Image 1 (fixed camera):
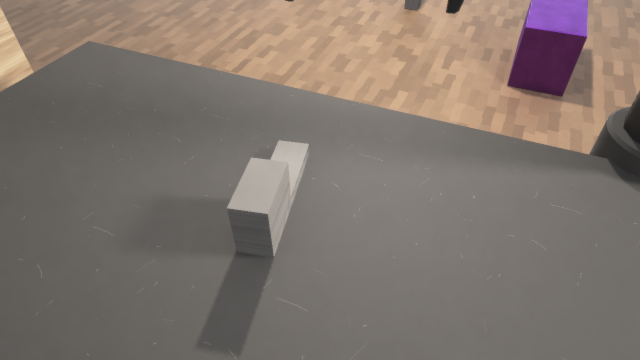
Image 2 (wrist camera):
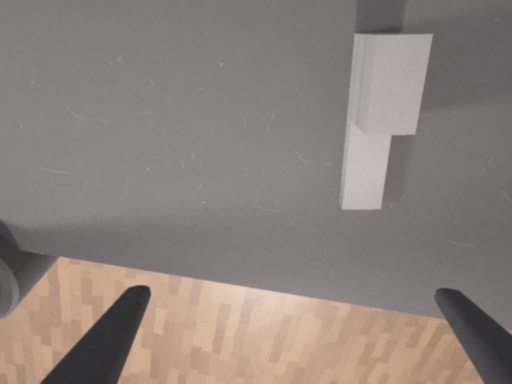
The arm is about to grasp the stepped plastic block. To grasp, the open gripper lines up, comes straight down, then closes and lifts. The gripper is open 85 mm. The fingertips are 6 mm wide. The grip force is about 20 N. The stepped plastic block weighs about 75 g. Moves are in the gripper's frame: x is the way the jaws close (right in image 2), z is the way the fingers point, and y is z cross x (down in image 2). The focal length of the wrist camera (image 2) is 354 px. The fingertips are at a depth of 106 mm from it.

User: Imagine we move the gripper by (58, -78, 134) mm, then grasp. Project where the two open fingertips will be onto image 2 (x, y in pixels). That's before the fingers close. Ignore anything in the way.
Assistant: (307, 14) and (464, 14)

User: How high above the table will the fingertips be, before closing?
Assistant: 21 mm

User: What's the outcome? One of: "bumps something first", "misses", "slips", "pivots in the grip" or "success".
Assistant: misses

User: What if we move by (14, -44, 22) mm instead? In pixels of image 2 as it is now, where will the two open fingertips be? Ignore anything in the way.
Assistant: (198, 127) and (480, 129)
